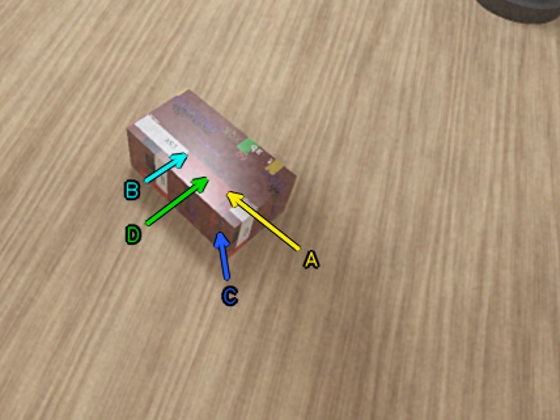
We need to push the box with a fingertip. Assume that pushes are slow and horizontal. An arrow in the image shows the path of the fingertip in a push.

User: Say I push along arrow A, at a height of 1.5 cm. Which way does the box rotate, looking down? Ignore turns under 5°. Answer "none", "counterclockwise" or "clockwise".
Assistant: none

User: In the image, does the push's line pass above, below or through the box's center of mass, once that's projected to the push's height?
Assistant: Through it
